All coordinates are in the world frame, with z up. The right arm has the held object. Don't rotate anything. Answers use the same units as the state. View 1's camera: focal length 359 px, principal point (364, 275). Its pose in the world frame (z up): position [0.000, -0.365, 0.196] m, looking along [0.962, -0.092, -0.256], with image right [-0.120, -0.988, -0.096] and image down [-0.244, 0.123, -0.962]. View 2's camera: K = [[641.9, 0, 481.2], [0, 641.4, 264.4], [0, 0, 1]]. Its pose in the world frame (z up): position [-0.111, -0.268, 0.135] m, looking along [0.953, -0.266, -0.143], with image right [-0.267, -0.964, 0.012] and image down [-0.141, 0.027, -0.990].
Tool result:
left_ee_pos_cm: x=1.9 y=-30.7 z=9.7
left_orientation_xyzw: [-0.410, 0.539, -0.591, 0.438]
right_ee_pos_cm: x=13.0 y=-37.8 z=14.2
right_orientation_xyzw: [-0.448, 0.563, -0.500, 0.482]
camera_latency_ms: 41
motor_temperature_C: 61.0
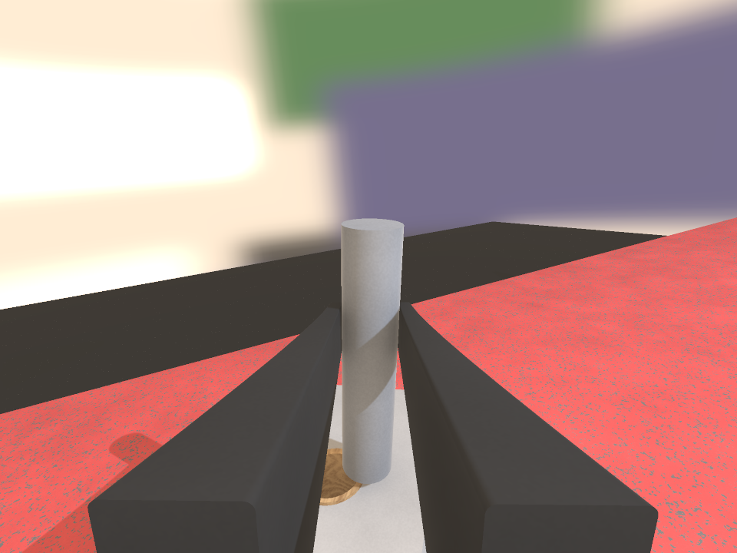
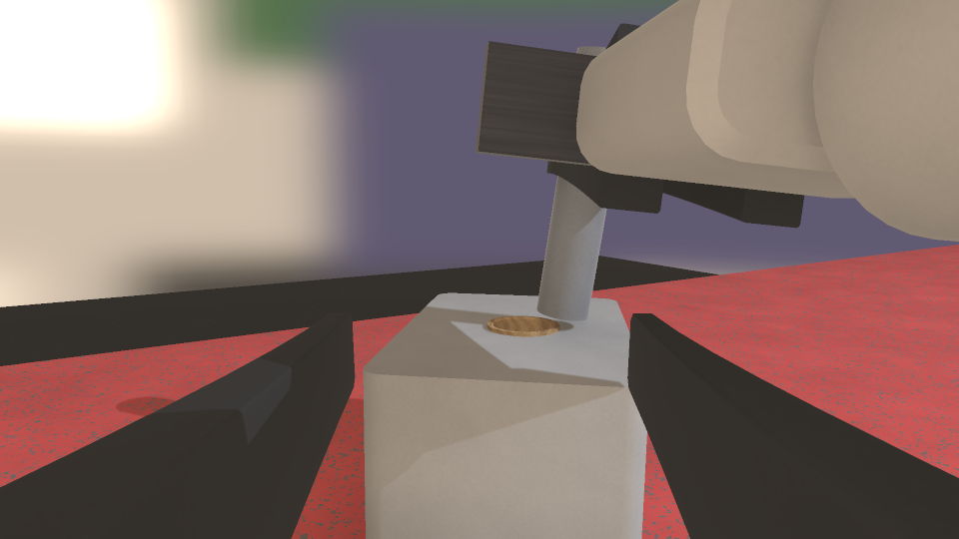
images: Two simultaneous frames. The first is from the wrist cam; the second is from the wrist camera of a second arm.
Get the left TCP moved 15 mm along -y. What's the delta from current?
x=0.0 y=-1.5 z=0.0
